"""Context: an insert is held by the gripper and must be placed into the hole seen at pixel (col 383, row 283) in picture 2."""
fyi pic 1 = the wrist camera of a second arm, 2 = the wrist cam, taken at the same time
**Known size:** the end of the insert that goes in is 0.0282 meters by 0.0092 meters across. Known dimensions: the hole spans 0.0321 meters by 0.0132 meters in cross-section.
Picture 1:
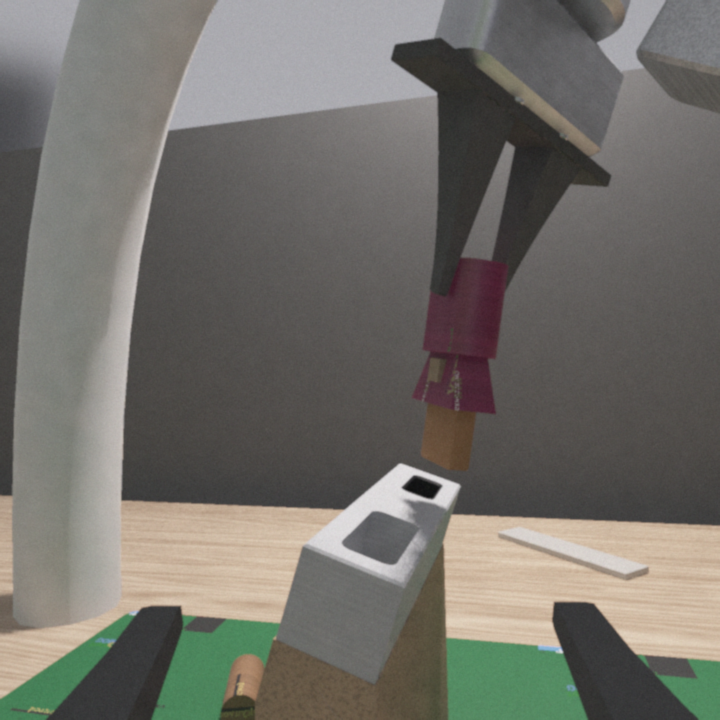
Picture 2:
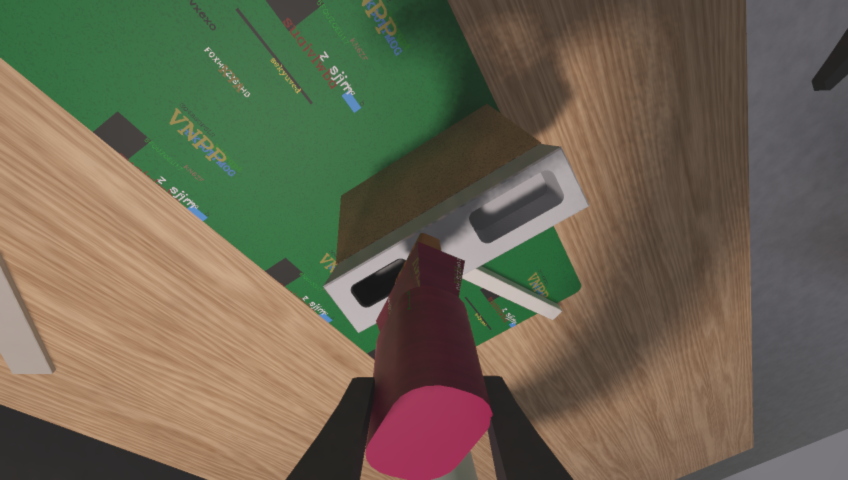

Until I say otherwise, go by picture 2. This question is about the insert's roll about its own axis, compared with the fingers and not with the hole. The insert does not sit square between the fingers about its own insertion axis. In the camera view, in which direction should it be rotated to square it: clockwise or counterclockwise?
Counterclockwise

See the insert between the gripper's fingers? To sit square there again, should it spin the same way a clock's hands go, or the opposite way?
It should spin the opposite way to a clock's hands, by 26°.

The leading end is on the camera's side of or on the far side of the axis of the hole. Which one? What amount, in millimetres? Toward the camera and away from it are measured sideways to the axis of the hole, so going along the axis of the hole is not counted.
Camera's side, 22.9 mm

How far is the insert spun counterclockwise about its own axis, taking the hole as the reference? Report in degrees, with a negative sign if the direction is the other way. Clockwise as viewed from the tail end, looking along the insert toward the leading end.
33

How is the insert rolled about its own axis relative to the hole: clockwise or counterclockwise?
Counterclockwise

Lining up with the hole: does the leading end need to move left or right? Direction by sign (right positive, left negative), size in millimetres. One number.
-13.8

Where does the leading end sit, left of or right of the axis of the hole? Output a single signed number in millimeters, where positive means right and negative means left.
13.8

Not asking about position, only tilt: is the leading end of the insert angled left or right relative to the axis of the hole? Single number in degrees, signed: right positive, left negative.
-4

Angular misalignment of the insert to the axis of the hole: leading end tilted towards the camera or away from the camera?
Towards

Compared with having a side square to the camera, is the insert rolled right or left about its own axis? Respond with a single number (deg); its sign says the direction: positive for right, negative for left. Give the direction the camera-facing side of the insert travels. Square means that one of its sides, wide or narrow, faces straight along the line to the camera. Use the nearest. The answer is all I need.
28
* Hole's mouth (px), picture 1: [422, 486]
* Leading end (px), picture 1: [443, 463]
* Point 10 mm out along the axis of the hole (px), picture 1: [429, 465]
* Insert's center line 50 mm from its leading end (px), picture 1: [459, 342]
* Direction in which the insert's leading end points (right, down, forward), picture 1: [-0.13, 0.99, 0.00]
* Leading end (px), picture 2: [416, 260]
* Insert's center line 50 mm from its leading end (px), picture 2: [421, 340]
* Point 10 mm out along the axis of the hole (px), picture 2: [380, 292]
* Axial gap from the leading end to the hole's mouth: 19.0 mm
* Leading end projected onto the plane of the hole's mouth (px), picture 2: [417, 246]
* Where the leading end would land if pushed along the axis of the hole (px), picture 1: [430, 506]

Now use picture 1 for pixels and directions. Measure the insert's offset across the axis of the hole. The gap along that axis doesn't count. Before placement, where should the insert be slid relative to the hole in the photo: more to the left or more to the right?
It should be slid more to the left.

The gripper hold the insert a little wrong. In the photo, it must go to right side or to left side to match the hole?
Left side

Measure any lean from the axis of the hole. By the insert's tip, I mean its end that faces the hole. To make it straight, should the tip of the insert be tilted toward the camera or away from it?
The tip should be tilted 3° away from the camera.

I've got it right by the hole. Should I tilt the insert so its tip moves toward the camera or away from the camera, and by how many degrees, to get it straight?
Tip away from the camera, 3°
